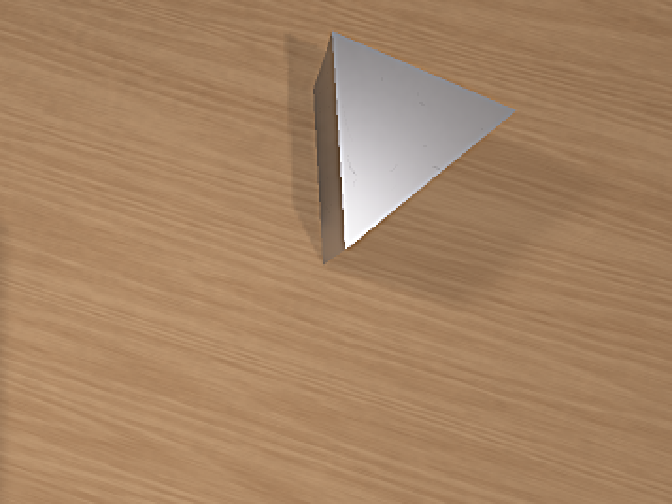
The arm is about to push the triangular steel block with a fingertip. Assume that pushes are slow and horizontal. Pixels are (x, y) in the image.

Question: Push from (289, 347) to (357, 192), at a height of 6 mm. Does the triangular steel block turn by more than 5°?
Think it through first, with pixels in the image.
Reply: In the image, it goes mostly up.
The center of mass is at (379, 149). Projected to the push's height, it's at (369, 163).
The push's line passes through the center of mass.
Pushing up, through the center of mass, slides it with almost no turn.
Answer: No.
